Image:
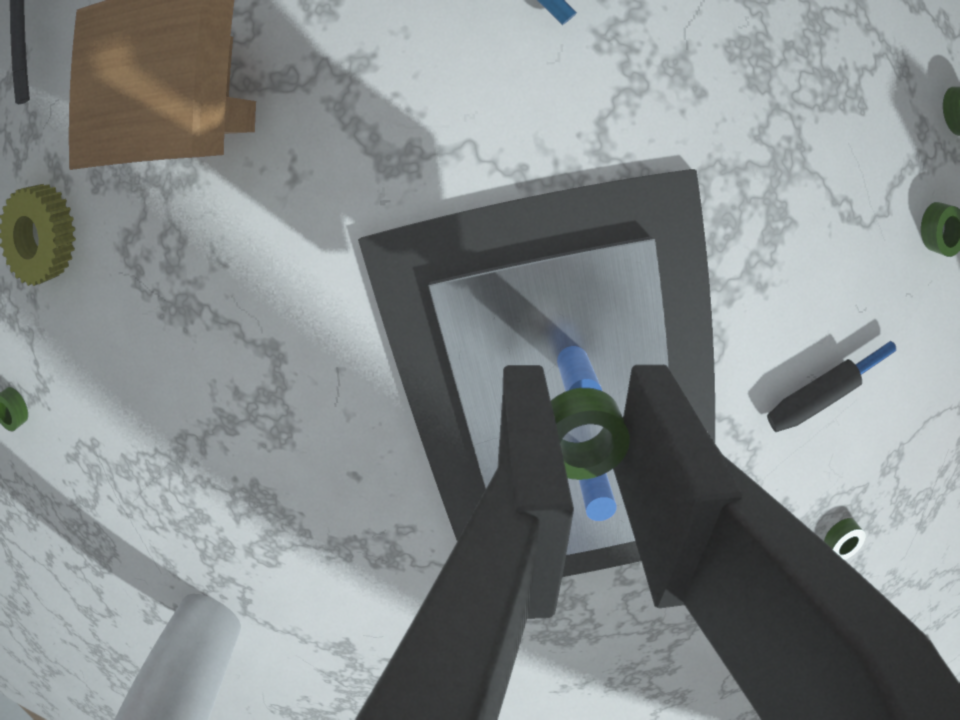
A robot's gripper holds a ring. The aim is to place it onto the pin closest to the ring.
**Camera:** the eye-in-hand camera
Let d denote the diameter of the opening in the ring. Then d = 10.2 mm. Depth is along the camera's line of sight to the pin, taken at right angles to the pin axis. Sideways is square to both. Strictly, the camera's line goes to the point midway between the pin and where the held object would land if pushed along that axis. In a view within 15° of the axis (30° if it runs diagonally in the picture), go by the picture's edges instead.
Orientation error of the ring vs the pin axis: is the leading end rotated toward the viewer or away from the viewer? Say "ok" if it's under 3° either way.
Toward

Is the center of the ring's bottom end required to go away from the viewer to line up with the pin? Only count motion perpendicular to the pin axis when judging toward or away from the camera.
Yes

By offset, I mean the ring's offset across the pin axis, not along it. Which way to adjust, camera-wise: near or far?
Far.
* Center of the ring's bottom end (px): x=579, y=421
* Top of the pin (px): x=585, y=395
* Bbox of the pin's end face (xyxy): [567, 379, 602, 411]
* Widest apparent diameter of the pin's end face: 36 px
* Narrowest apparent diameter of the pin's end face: 31 px
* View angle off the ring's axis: 38°
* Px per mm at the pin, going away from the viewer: 4.0
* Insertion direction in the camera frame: [0.01, -0.40, 0.92]
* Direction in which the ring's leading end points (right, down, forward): [-0.02, -0.49, 0.87]
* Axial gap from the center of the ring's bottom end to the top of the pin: 11.7 mm
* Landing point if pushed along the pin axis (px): x=571, y=394
